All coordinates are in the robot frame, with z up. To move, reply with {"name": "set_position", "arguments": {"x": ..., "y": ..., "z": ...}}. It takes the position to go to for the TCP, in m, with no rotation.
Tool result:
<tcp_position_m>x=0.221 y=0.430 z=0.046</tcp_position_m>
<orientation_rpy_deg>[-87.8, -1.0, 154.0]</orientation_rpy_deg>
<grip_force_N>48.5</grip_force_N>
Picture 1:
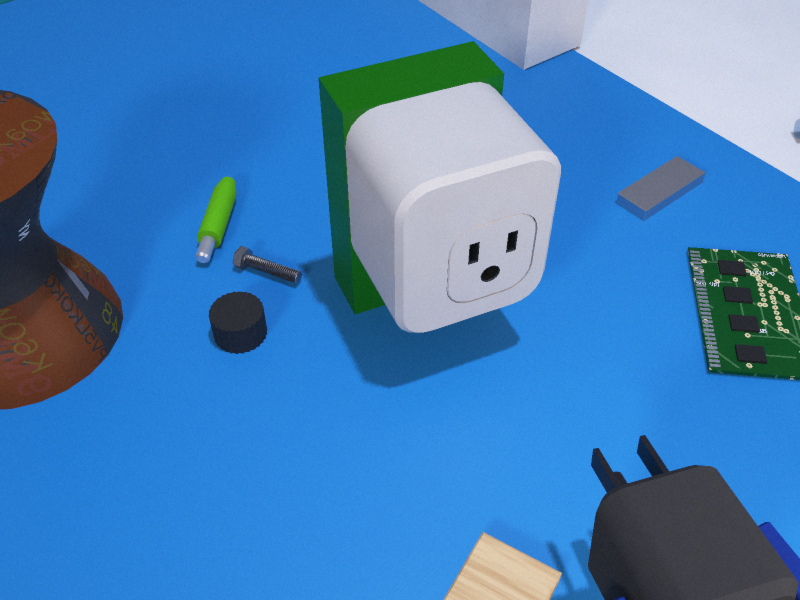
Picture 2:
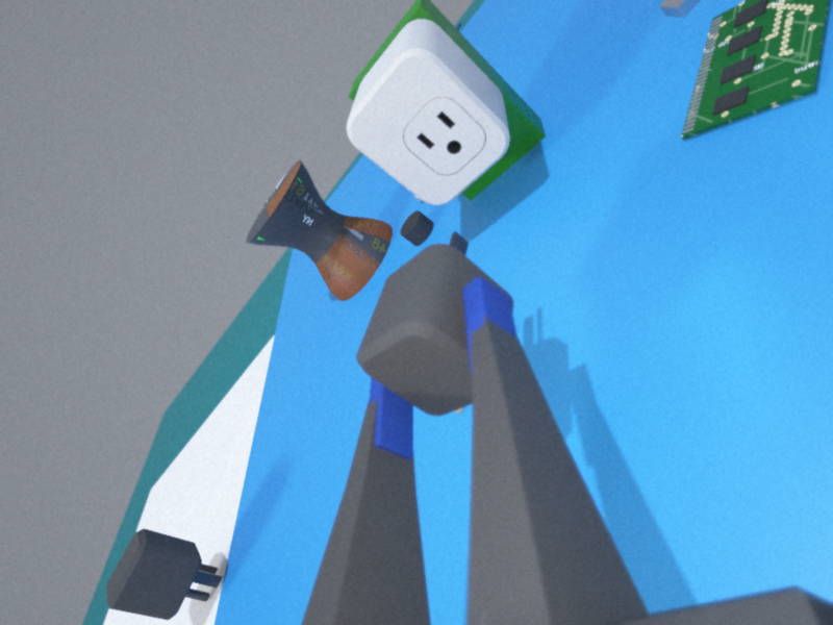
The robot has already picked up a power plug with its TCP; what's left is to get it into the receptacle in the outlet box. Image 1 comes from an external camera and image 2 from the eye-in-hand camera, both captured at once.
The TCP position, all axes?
x=0.221 y=0.430 z=0.046
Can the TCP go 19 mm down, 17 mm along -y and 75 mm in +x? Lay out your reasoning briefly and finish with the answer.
Now at x=0.221 y=0.430 z=0.046
Move by x=0.075 y=-0.017 z=-0.019
x: 0.221 + 0.075 = 0.296
y: 0.430 - 0.017 = 0.413
z: 0.046 - 0.019 = 0.027
=> {"name": "set_position", "arguments": {"x": 0.296, "y": 0.413, "z": 0.027}}
